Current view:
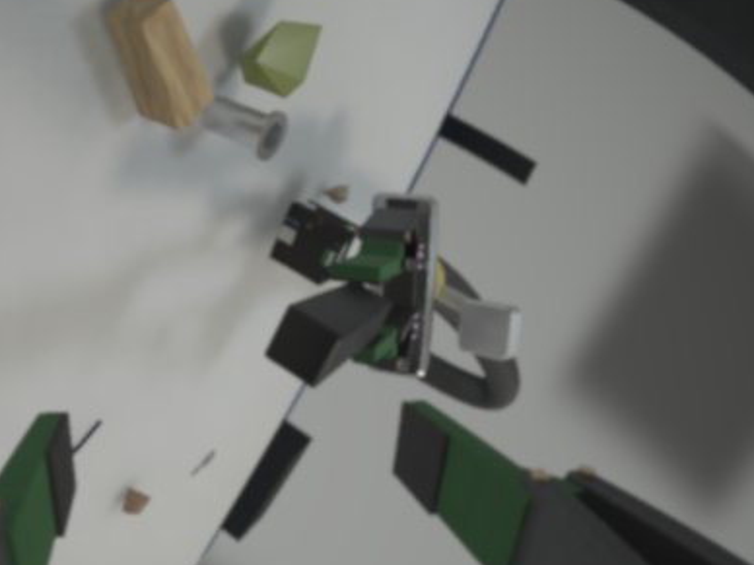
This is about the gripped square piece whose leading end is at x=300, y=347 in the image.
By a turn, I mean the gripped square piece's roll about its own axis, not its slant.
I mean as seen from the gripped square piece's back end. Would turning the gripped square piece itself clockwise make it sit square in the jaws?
Yes
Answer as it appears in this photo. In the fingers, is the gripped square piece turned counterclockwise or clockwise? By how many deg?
Clockwise, 25°
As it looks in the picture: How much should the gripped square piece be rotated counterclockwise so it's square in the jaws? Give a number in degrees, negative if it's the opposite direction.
+25
